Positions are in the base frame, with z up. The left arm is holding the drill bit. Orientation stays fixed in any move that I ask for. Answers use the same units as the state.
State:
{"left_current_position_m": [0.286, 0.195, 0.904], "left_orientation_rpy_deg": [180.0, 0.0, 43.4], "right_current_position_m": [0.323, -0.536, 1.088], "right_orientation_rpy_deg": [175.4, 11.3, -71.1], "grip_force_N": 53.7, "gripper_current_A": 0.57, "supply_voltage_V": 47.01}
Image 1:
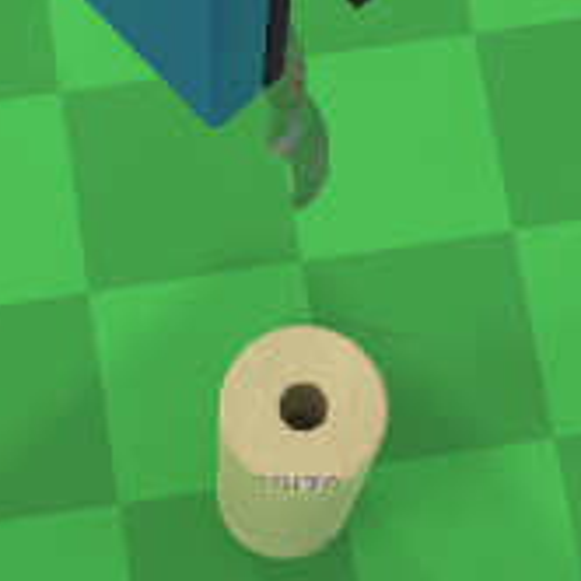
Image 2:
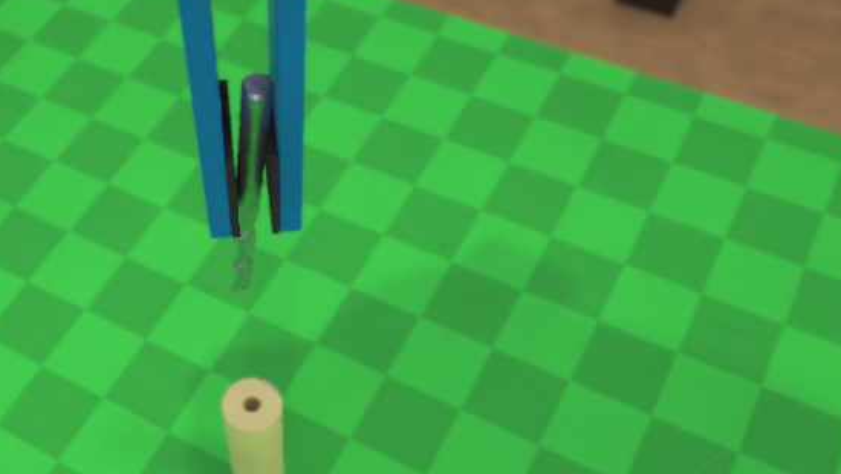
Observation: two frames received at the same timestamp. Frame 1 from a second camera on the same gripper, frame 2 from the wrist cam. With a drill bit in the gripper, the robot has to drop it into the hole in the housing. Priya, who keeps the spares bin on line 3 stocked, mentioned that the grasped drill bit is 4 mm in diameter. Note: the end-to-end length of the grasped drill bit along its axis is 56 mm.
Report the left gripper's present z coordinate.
0.904
